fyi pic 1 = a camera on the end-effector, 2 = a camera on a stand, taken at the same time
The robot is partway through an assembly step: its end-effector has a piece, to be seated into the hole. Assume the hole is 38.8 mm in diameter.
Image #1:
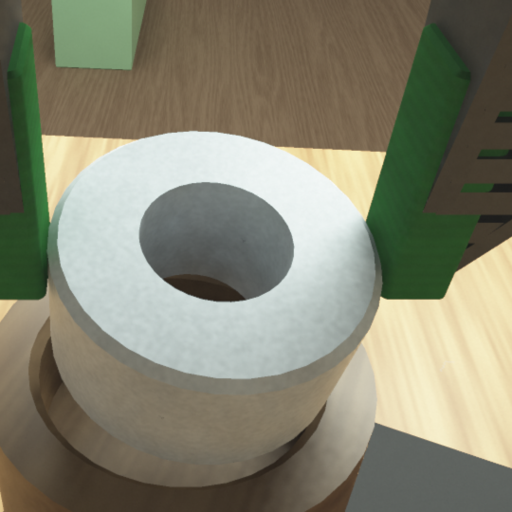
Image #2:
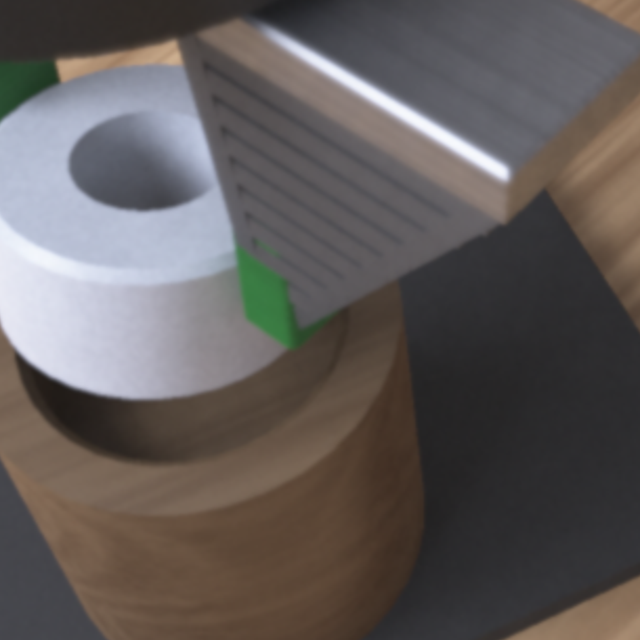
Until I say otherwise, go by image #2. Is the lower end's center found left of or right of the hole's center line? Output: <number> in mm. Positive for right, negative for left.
-1.2

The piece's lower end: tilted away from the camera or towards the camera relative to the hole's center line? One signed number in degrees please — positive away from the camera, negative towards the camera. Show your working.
Lower end at (159, 280)
10 mm back along its center line: (153, 217)
If it were straight, that would be at (143, 231)
The difference has a component of 11.3 px away from the camera
At about 6.82 px/mm, that's 11.3 / 6.82 = 1.7 mm
Its top leans asin(1.7 / 10) = 10° that way, so its lower end points towards the camera
So: -10

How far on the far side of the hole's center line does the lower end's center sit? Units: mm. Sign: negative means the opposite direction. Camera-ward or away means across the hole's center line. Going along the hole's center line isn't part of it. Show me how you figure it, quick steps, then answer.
Image #2: lower end at (159, 280), hole at (181, 317)
Image #1: lower end at (194, 326), hole at (177, 360)
Let g be the gap along the axis, d the offset away from image #2's camera, and s the offset to the right in image #2
s ≈ -1.2 mm
In image #2 it looks 5.0 mm out along the axis: 0.58 g + 0.82 d = 5.0
In image #1 it looks 4.6 mm out along the axis: 0.69 g - 0.31 d - 0.66 s = 4.6
Solving: g = 6.3 mm, d = 1.7 mm
So: 1.7
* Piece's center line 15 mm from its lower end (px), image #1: (211, 257)
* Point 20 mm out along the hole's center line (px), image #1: (185, 247)
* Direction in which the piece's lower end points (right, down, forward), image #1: [-0.07, 0.62, 0.78]
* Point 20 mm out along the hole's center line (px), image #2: (150, 219)
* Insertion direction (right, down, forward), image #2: [0.06, 0.54, 0.84]
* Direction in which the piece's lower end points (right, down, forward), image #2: [-0.04, 0.71, 0.70]
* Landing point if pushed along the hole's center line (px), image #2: (169, 310)
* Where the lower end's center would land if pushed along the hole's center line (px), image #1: (191, 359)

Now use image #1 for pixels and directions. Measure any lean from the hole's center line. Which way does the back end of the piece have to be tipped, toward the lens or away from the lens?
Away from the lens

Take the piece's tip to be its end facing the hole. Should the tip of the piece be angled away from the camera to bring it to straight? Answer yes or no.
no
